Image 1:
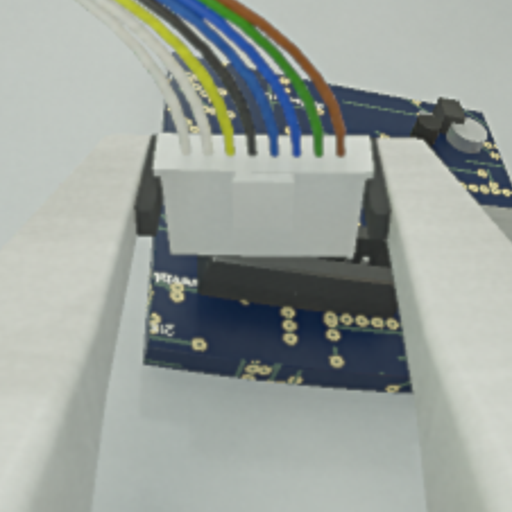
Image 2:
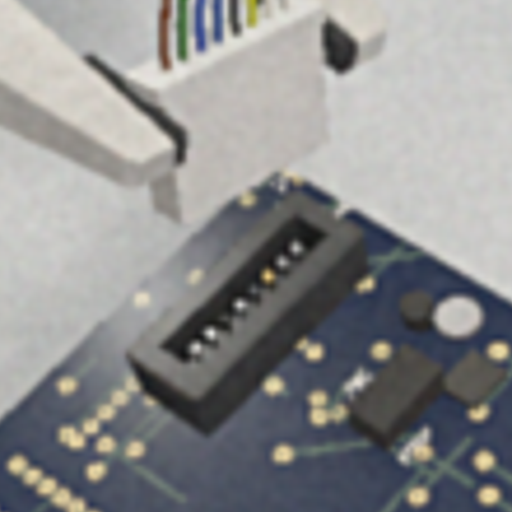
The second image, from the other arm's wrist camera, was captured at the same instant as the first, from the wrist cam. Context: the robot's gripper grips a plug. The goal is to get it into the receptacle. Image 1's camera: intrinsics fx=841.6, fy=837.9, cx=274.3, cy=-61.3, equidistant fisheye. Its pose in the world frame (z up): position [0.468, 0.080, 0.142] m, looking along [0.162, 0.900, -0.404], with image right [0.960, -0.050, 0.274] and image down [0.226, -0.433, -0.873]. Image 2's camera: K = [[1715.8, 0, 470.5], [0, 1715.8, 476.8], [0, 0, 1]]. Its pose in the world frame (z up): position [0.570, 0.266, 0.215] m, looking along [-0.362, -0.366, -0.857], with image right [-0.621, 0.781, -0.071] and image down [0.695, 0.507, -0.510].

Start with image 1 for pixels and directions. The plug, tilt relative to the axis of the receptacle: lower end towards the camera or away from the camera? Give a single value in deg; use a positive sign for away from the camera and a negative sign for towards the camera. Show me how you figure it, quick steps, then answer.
Lower end at (262, 241)
10 mm back along its center line: (263, 193)
If it were straight, that would be at (284, 186)
The difference has a component of 11.8 px towards the camera
At about 5.29 px/mm, that's 11.8 / 5.29 = 2.2 mm
Its rear end leans asin(2.2 / 10) = 13° that way, so its lower end points away from the camera
Answer: 13

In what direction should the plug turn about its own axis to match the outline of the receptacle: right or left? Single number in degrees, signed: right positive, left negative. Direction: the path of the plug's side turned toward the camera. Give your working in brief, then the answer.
Across its lower end, its midline runs from (172, 238) to (352, 241)
Matched to the receptacle, that would run from (172, 241) to (351, 239)
So it's rolled about 2° left
Answer: 2

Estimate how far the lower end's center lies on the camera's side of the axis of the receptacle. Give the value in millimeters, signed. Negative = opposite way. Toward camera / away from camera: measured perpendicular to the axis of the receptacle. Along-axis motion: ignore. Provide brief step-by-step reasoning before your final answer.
Image 1: lower end at (262, 241), receptacle at (311, 244)
Image 2: lower end at (244, 177), receptacle at (245, 289)
Let g be the gap along the axis, d the offset away from image 1's camera, and s the offset to the right in image 1
s ≈ -6.3 mm
In image 1 it looks -2.2 mm out along the axis: 0.74 g + 0.68 d + 0.02 s = -2.2
In image 2 it looks 12.2 mm out along the axis: 0.62 g - 0.76 d - 0.2 s = 12.2
Solving: g = 6.0 mm, d = -9.5 mm
Answer: 9.5
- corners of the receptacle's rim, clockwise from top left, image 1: (230, 217), (386, 241), (392, 268), (230, 245)
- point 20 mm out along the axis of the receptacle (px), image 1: (358, 139)
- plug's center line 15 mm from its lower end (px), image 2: (229, 58)
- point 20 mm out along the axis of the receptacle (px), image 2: (209, 173)
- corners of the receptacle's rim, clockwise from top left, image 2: (157, 346), (294, 212), (330, 234), (192, 370)
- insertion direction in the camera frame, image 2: [0.07, 0.51, 0.86]
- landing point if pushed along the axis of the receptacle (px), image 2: (253, 210)
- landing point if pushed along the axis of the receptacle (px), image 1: (250, 270)

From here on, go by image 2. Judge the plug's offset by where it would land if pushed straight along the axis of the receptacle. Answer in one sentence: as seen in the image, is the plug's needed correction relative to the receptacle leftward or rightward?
Its needed correction is leftward.
